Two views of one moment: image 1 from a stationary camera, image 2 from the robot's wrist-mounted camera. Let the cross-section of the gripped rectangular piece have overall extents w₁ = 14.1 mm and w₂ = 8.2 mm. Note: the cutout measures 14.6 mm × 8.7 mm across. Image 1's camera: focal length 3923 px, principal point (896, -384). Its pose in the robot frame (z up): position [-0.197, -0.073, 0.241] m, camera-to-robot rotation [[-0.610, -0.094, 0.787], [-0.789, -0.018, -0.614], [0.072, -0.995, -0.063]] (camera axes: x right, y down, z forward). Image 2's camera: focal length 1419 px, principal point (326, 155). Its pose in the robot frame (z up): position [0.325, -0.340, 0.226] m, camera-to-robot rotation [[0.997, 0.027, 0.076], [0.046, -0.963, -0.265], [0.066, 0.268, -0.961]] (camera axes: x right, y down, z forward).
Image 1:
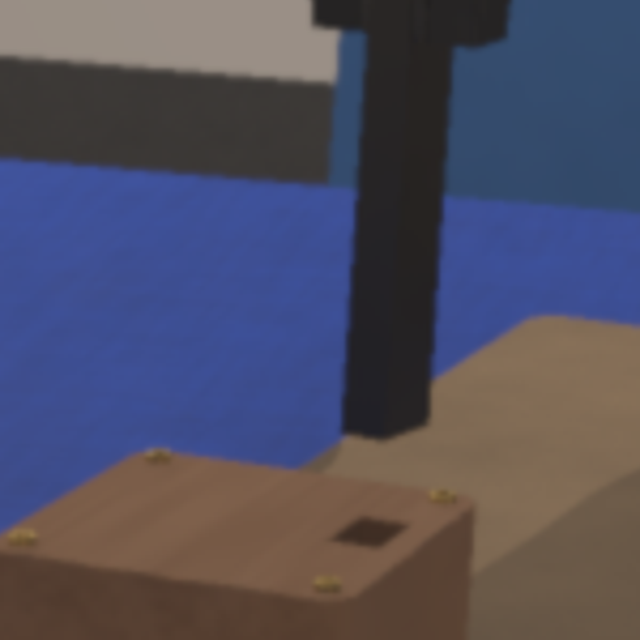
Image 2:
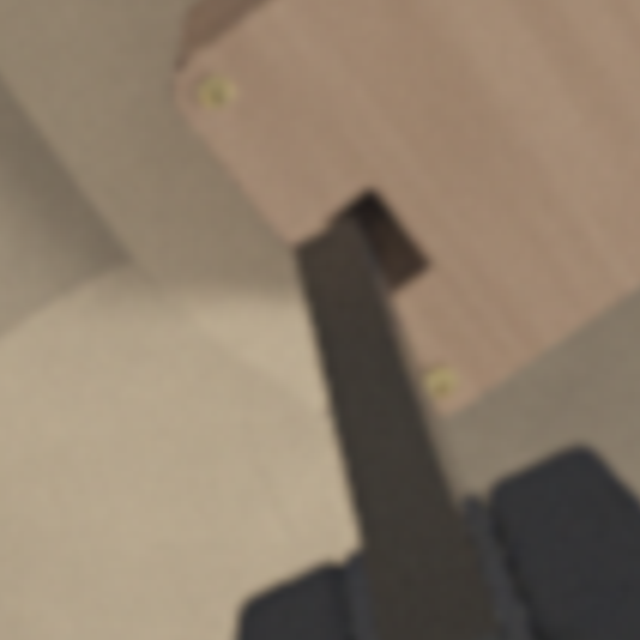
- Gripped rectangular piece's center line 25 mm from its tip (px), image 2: (372, 365)
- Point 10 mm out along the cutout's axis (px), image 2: (385, 270)
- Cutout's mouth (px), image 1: (370, 531)

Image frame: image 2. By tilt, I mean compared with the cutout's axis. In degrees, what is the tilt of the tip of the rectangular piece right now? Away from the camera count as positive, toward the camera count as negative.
-2°

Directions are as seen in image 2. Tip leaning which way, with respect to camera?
Toward the camera.
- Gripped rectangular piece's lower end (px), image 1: (384, 430)
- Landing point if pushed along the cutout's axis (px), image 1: (377, 543)
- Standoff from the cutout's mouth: 19 mm
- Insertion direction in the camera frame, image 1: [-0.07, 1.00, 0.06]
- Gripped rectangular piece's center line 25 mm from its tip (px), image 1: (395, 277)
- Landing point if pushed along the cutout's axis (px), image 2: (334, 229)

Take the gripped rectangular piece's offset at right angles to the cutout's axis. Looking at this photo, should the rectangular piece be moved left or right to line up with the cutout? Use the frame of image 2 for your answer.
It should be moved right.

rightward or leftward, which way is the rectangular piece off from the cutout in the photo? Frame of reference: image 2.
leftward
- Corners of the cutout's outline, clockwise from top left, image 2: (319, 222), (372, 185), (433, 266), (382, 302)
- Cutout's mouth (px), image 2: (377, 244)

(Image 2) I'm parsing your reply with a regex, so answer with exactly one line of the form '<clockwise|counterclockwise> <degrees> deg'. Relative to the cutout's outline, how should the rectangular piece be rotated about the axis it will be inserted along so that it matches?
counterclockwise 11 deg
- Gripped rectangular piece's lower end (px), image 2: (345, 277)
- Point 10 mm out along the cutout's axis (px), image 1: (374, 471)

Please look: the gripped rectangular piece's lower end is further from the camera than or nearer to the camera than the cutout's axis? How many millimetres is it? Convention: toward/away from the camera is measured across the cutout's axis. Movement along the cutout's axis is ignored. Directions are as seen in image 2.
4 mm nearer

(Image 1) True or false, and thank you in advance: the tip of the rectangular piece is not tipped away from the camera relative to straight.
True

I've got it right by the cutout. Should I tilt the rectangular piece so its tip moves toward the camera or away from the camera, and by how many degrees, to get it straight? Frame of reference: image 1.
Tip away from the camera, 3°
